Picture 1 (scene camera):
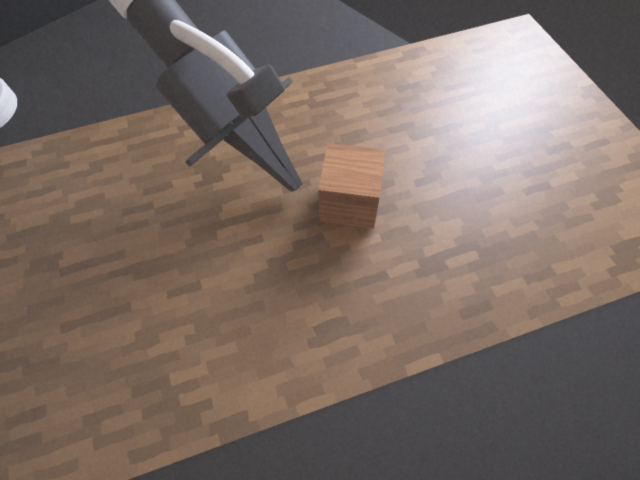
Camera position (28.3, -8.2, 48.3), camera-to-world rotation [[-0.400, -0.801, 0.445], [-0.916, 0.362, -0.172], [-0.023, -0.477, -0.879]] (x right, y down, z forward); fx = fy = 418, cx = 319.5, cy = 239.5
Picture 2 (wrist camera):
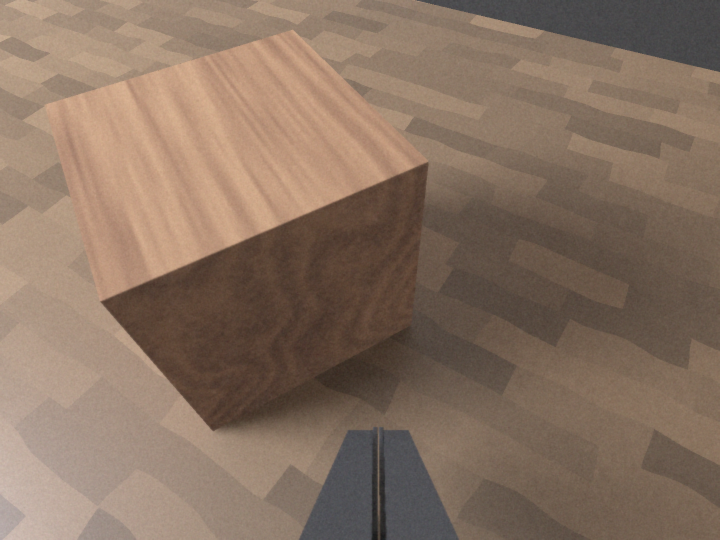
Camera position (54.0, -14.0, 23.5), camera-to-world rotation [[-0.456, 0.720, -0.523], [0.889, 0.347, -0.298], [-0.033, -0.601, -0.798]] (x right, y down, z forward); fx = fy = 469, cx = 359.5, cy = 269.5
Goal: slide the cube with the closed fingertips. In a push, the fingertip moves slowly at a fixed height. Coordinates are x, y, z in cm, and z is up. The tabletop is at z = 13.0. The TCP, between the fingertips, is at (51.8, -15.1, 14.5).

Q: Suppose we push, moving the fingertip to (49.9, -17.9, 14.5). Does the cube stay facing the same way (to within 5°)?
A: Yes.
